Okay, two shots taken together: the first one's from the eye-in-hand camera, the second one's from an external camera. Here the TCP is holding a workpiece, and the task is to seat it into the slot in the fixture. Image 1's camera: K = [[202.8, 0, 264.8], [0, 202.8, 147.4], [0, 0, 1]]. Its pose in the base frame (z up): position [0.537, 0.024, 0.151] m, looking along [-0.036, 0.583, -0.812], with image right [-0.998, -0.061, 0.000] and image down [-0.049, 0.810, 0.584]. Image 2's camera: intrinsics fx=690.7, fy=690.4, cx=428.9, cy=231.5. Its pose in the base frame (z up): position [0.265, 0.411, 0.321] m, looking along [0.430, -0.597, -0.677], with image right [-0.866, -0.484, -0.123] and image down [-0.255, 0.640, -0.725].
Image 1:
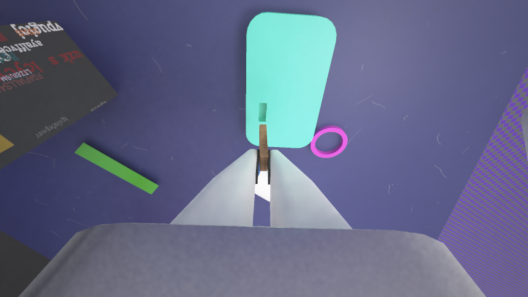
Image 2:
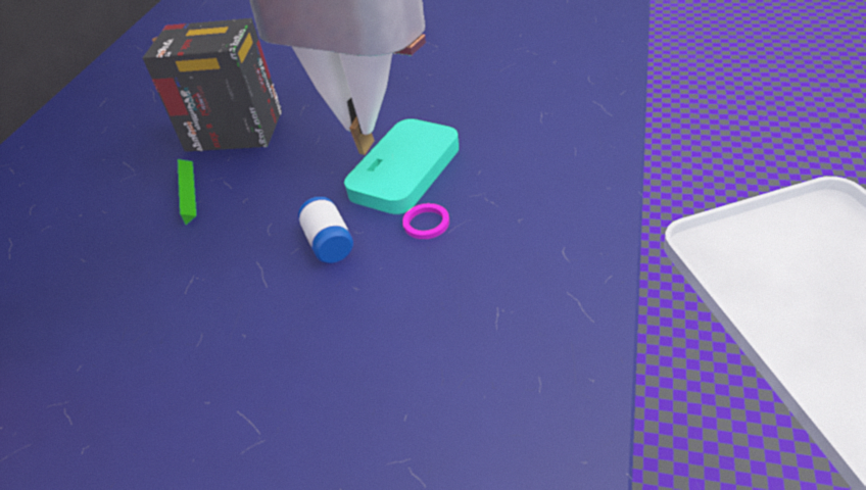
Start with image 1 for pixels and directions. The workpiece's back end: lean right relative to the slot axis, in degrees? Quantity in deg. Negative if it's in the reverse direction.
+2

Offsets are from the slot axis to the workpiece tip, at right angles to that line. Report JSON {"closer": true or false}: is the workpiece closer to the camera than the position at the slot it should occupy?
{"closer": false}

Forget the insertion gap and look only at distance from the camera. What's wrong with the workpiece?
Too far from the camera.

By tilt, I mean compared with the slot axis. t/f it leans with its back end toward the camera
false
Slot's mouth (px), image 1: [262, 112]
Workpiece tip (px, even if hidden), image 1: [262, 131]
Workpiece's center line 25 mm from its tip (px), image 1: [263, 160]
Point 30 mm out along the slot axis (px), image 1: [262, 133]
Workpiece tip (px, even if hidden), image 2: [367, 147]
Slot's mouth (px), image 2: [374, 165]
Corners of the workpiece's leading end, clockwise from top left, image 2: [369, 140], [373, 141], [364, 155], [360, 153]
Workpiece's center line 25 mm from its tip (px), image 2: [358, 123]
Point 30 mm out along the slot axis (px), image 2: [367, 132]
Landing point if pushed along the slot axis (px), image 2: [371, 169]
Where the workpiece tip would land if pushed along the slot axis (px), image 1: [262, 118]

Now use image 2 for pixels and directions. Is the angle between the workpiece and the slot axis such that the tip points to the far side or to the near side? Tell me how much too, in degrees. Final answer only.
Far side, 11°

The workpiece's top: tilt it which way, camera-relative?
Away from the camera.
